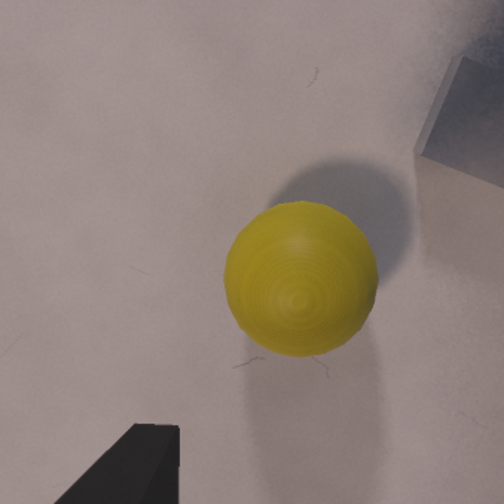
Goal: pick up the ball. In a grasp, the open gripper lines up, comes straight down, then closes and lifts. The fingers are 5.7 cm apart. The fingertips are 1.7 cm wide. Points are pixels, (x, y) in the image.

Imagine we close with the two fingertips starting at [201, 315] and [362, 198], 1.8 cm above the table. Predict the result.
It's held firmly, and lifts cleanly.
